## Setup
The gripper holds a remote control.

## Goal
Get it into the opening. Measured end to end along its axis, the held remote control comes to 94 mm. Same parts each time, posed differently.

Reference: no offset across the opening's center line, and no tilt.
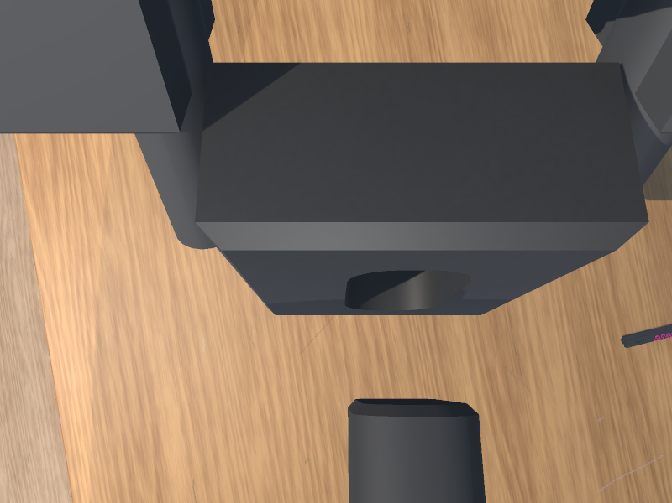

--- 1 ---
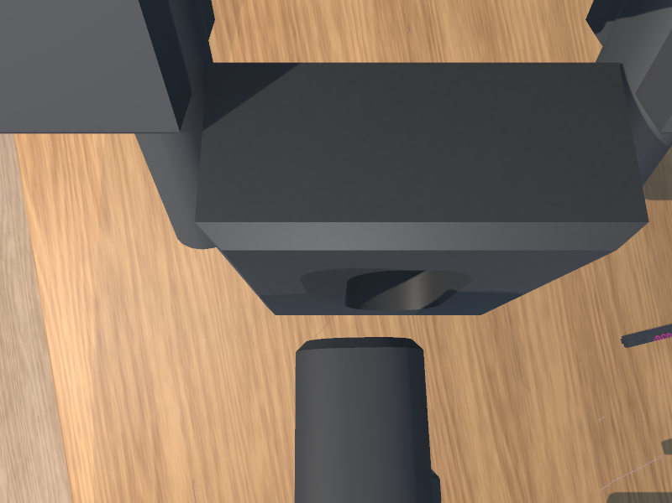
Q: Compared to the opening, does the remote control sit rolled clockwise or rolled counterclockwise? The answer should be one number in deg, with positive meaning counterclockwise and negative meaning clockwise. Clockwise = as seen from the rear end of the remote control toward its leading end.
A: +3
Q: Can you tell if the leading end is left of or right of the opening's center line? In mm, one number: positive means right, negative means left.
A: -6.2

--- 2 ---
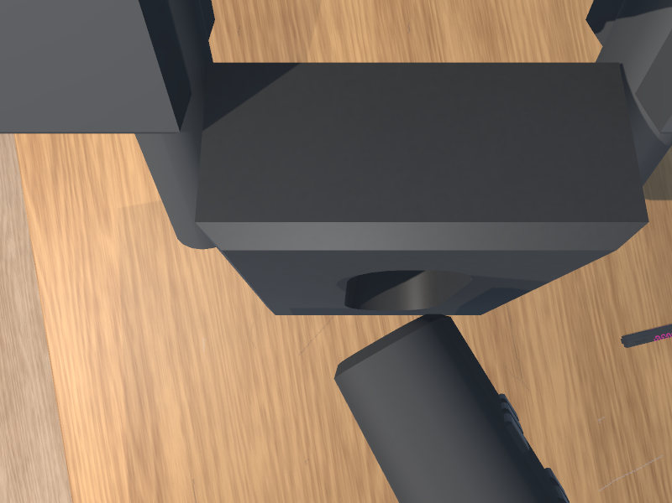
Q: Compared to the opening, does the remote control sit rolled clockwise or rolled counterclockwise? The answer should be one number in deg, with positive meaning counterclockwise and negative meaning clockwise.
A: +19
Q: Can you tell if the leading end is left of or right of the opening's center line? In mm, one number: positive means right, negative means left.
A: -0.9

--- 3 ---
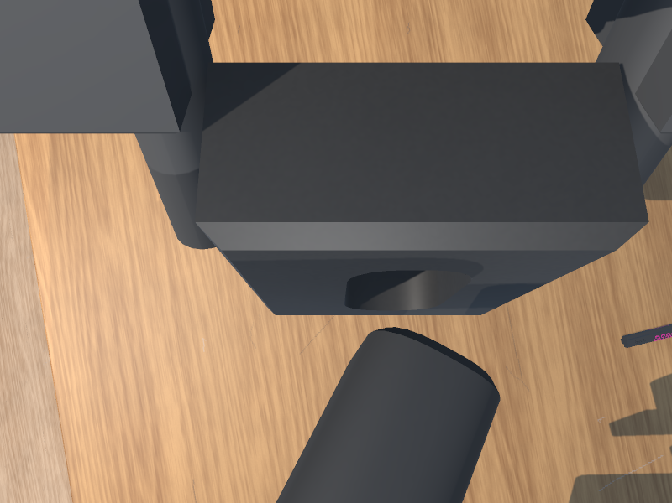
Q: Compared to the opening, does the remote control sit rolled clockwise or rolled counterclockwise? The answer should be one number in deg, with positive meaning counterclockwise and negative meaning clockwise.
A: -3
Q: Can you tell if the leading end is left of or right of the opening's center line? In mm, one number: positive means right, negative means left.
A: +1.7
